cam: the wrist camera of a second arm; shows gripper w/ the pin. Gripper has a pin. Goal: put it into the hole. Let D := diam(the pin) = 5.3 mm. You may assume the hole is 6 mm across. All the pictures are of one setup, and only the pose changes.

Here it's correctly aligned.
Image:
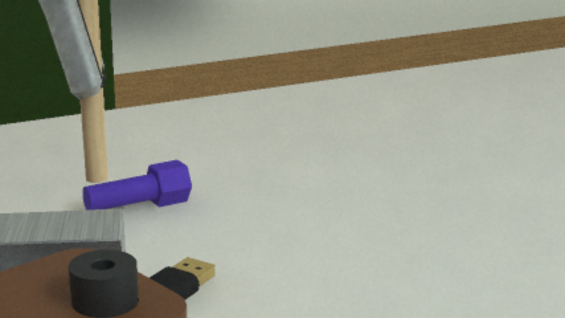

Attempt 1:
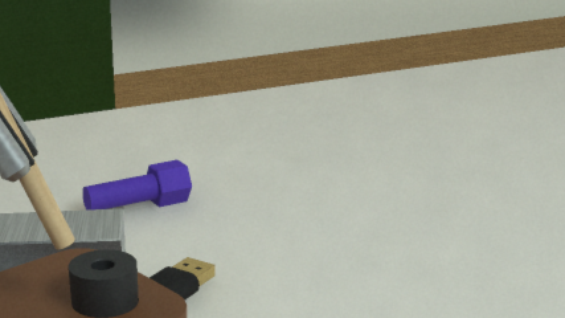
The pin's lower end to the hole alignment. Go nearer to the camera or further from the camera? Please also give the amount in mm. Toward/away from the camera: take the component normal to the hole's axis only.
4.4 mm further

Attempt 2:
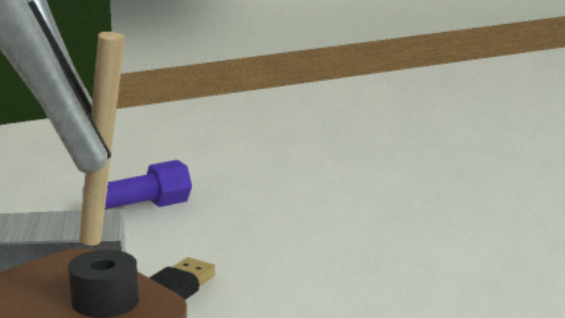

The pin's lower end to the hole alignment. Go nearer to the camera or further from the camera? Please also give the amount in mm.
6.2 mm further

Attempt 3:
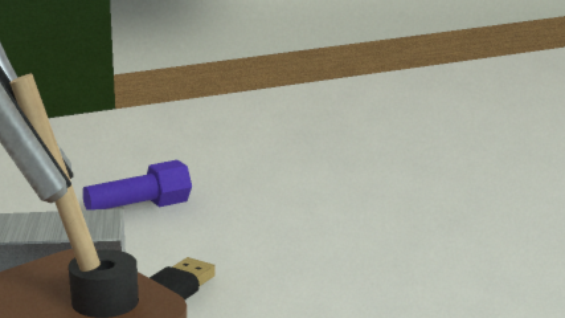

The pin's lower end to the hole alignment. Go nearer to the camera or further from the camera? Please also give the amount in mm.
2.4 mm further

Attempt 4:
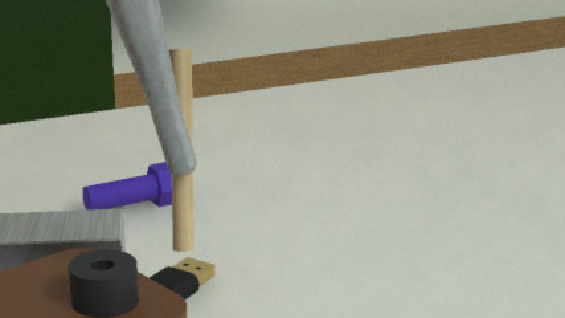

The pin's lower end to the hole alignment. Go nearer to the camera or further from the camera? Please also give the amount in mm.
3.3 mm nearer

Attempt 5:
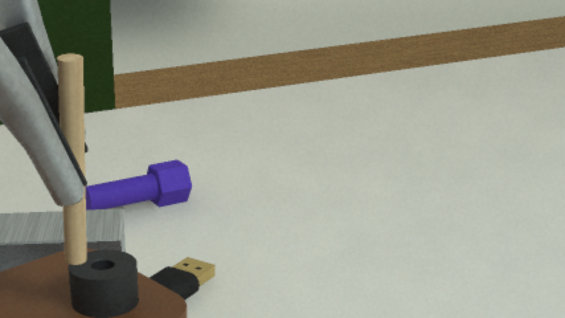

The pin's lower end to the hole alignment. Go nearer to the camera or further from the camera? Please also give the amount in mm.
7.2 mm further

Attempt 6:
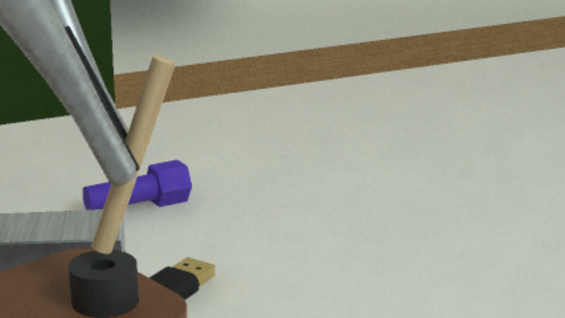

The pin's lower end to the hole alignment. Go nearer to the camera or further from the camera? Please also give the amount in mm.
1.4 mm nearer

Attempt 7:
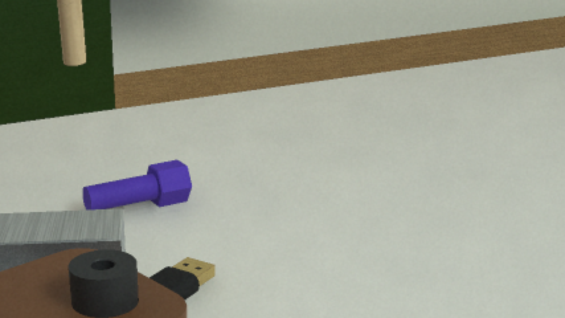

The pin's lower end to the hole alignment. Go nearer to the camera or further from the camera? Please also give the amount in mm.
9.9 mm nearer
